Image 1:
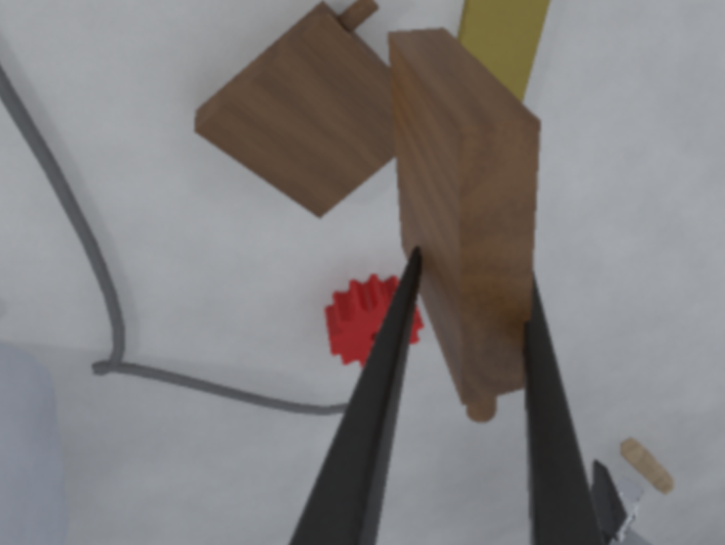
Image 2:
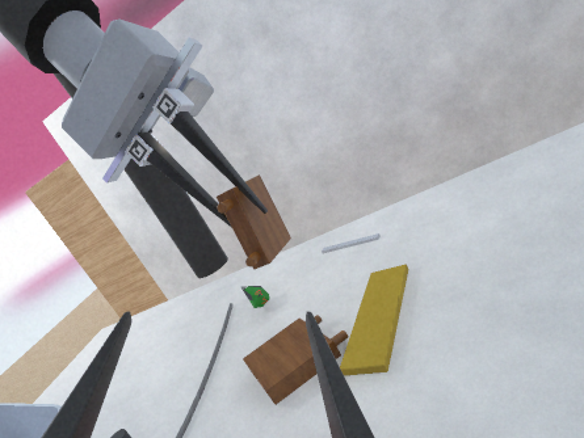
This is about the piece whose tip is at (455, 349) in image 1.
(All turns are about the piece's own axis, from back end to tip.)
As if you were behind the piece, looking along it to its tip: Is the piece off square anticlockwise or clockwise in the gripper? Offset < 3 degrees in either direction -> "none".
anticlockwise
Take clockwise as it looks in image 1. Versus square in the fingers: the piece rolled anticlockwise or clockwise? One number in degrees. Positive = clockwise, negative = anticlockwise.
-20
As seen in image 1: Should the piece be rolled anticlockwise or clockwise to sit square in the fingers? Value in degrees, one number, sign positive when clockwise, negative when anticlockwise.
20
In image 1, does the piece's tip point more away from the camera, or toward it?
away
